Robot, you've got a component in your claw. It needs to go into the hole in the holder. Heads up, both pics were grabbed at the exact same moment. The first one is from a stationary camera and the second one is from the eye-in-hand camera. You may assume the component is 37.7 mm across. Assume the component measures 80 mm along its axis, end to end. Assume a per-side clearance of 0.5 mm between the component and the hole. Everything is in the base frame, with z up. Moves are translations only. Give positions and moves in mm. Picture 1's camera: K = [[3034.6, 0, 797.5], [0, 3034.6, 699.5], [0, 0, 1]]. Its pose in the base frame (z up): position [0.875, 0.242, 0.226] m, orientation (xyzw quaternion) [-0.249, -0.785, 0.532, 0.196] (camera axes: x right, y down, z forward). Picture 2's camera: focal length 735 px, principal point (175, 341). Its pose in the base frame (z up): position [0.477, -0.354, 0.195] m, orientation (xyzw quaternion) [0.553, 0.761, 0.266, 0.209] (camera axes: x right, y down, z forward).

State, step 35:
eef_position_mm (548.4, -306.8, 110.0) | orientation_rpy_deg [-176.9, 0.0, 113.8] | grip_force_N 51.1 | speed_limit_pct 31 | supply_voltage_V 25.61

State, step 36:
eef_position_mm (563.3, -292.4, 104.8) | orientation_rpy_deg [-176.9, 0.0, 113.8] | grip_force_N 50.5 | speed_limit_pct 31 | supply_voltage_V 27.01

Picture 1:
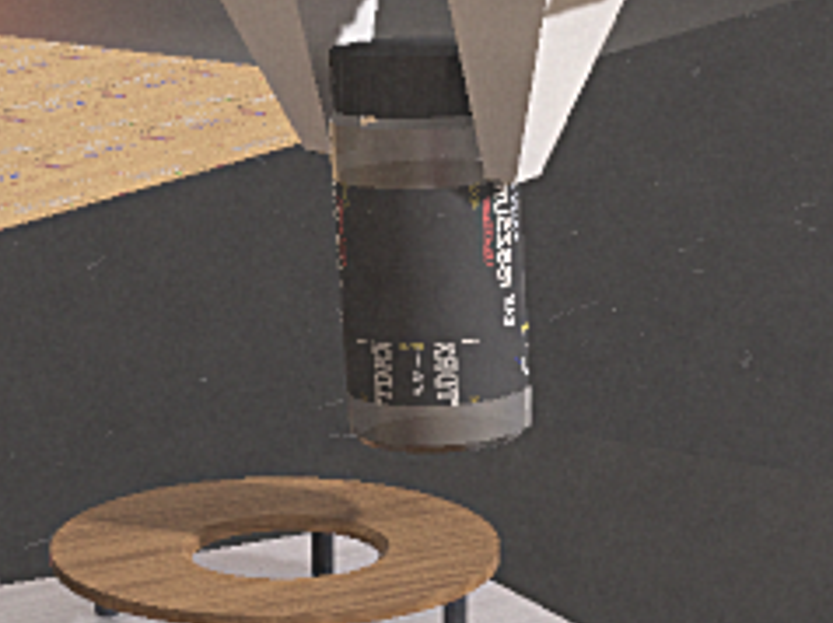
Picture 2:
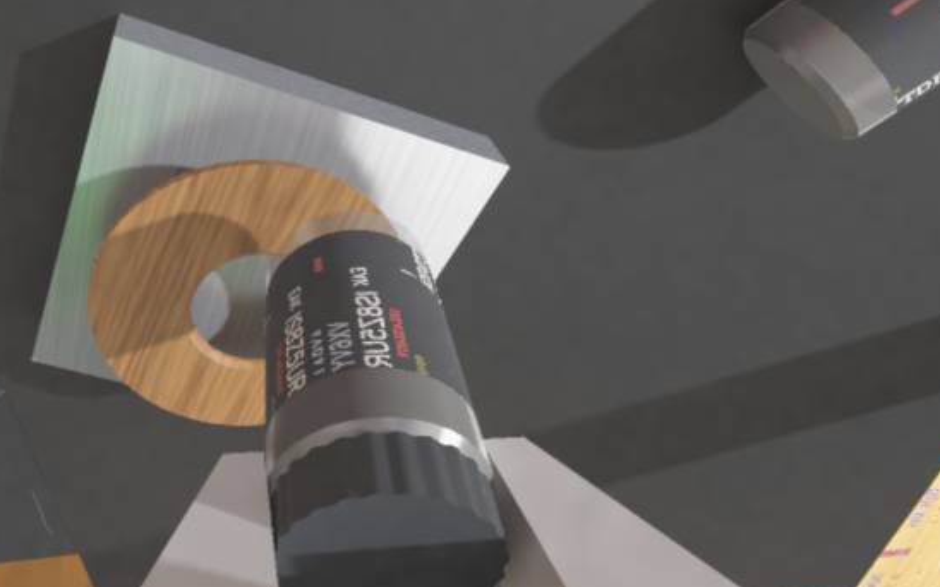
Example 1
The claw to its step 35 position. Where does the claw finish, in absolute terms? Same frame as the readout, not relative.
(548.4, -306.8, 110.0)
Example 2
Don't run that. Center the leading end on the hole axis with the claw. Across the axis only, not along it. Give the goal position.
(595.8, -300.3, 104.8)
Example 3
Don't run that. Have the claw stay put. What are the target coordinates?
(563.3, -292.4, 104.8)
